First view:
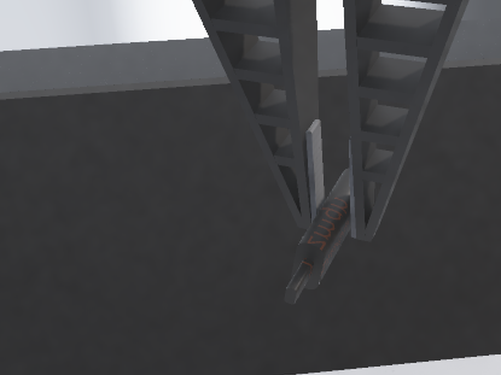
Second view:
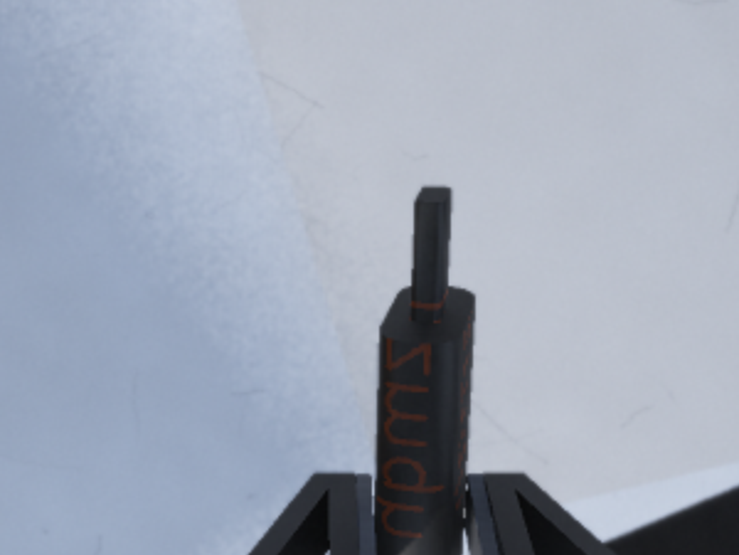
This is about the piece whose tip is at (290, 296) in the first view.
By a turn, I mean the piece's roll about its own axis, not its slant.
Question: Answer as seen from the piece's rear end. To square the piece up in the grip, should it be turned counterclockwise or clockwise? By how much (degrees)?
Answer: Clockwise, 13°
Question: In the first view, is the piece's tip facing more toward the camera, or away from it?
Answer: Toward
